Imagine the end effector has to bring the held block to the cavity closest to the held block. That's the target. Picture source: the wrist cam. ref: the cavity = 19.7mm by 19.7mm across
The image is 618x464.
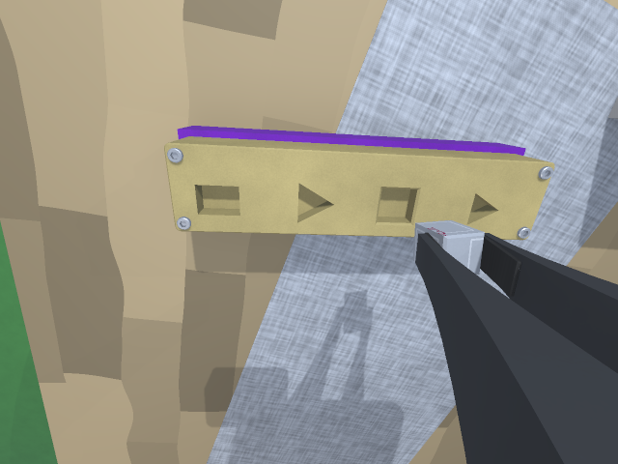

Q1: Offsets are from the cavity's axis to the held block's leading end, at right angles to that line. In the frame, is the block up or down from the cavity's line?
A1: It's down from the line in the frame.
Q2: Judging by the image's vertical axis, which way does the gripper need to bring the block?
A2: Up
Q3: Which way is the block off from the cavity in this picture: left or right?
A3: right
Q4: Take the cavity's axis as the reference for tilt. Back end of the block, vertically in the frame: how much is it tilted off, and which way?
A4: 8.4°, up
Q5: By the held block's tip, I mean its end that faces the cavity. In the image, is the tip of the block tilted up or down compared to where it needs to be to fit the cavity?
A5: down
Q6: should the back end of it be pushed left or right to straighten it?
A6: left
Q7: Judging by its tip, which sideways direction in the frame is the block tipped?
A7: Left
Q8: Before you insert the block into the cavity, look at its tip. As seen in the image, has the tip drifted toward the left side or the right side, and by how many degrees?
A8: The left side, 7.9 degrees
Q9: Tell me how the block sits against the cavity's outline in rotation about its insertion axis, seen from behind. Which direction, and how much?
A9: Counterclockwise, 3.7 degrees
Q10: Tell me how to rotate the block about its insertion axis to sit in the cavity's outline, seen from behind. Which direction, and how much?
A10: Clockwise, 3.7 degrees
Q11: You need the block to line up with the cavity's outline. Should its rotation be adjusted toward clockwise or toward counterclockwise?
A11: It should be adjusted toward clockwise.
